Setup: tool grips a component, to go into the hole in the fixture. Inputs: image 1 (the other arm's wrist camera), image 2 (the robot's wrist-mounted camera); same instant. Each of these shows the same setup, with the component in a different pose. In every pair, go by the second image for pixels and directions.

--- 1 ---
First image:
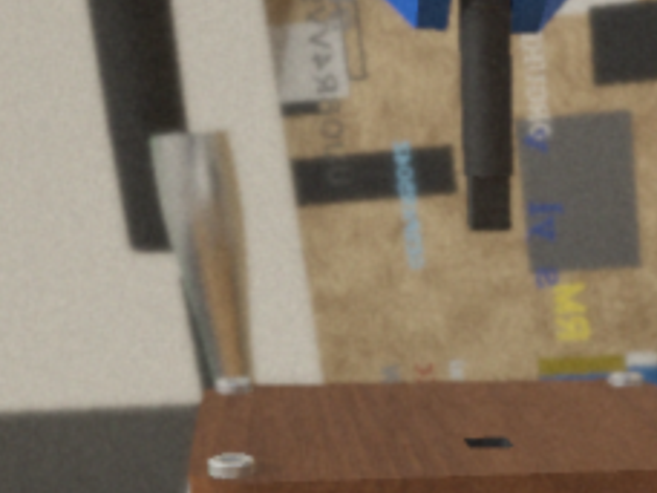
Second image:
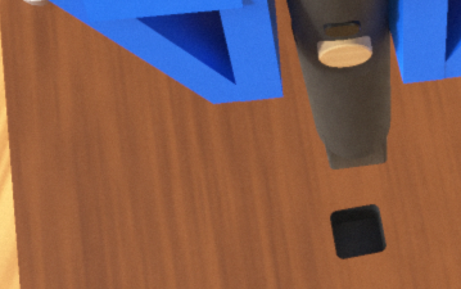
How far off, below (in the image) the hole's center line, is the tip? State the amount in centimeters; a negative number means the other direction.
-0.2
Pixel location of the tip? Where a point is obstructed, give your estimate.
(355, 141)
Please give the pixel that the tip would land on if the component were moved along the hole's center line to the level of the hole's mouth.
(356, 213)

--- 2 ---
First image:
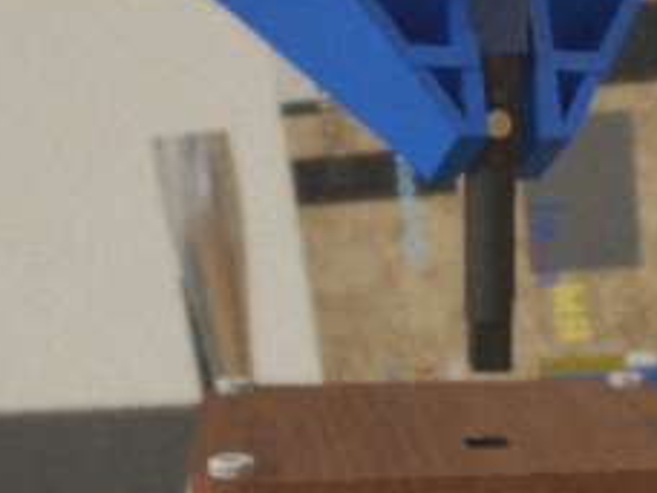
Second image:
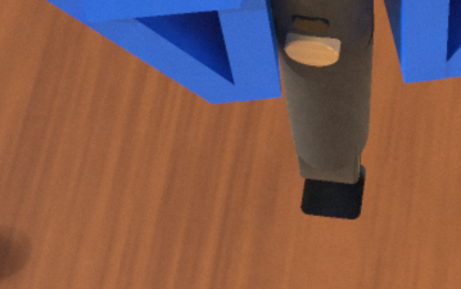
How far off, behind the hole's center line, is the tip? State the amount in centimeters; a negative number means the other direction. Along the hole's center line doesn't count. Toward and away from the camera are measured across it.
0.0
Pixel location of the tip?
(332, 155)
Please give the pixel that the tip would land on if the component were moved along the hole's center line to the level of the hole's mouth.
(333, 188)

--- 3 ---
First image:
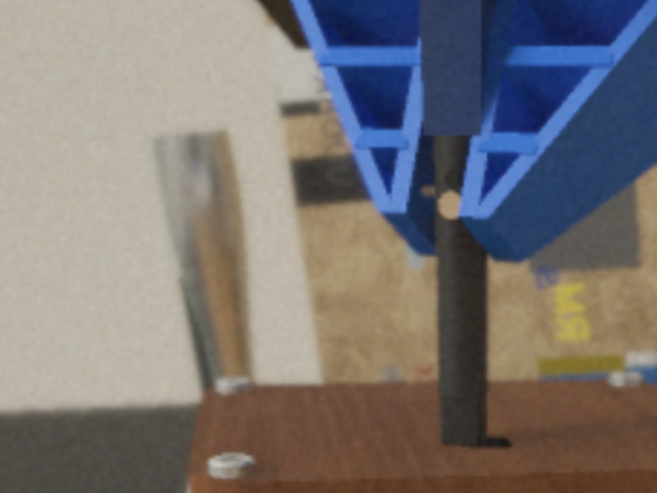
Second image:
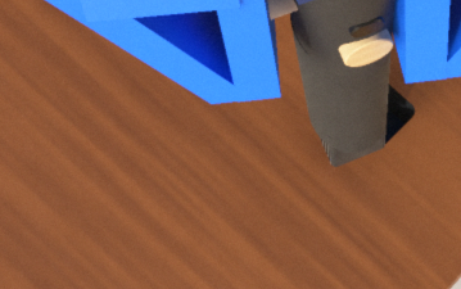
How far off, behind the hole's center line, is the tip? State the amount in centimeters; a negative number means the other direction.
-0.3
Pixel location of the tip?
(349, 134)
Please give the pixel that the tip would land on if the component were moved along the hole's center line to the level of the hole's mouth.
(349, 134)

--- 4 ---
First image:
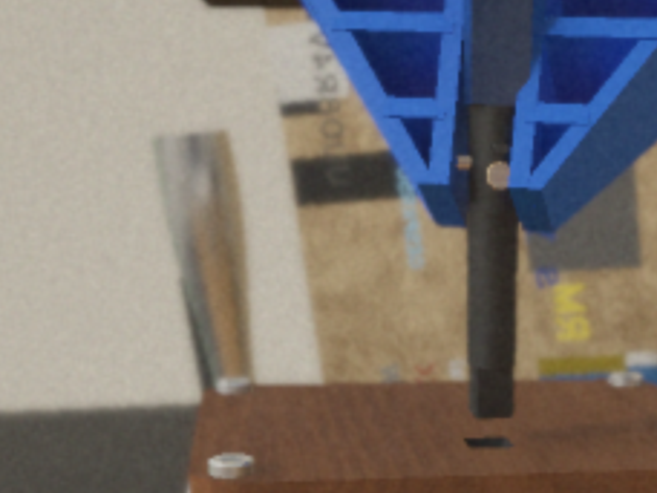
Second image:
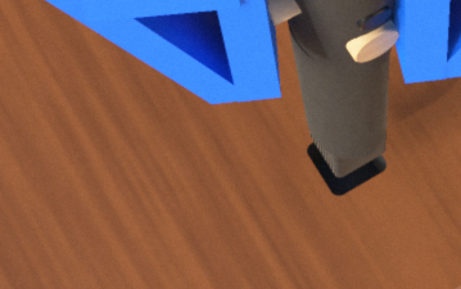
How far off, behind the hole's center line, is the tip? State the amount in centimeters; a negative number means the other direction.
0.0
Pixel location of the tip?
(348, 143)
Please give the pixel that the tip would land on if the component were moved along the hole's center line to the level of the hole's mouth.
(349, 156)

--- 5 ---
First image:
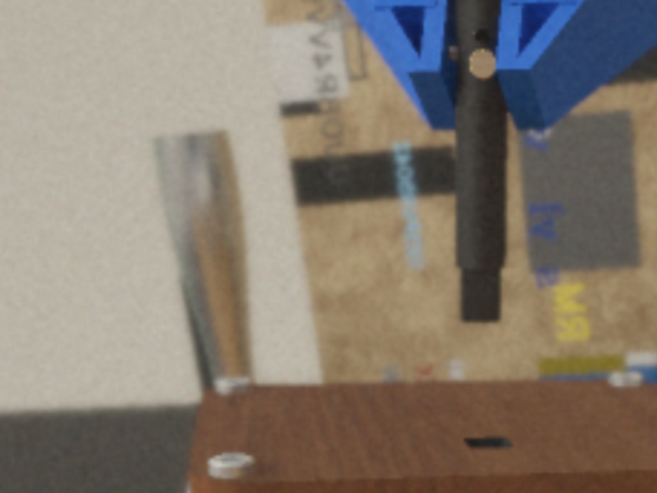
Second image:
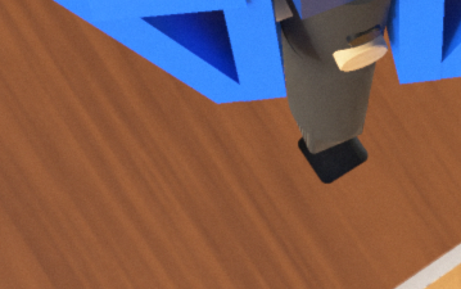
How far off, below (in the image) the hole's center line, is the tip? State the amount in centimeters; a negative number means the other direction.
0.1
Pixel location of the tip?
(326, 119)
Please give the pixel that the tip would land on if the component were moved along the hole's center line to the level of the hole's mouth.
(324, 158)

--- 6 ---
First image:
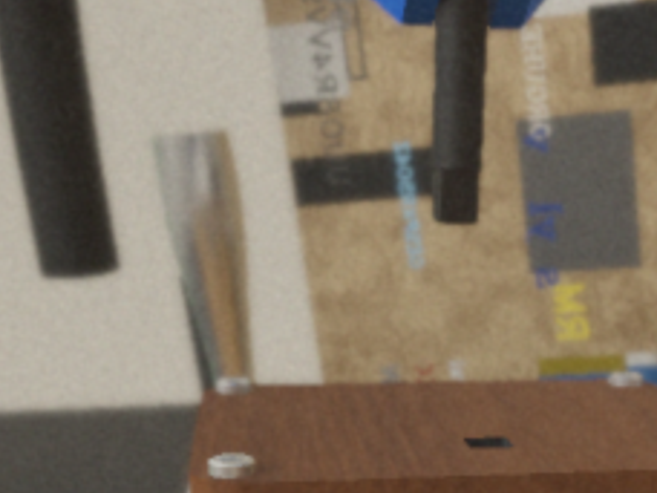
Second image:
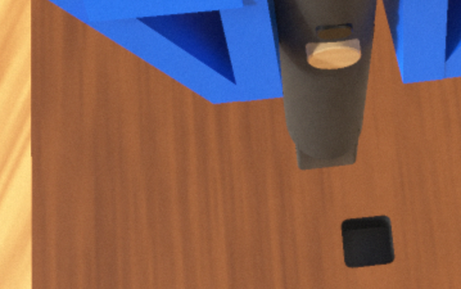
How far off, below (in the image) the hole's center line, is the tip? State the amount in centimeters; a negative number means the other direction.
-0.4
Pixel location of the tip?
(324, 141)
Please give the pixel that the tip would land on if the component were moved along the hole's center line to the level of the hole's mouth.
(331, 210)
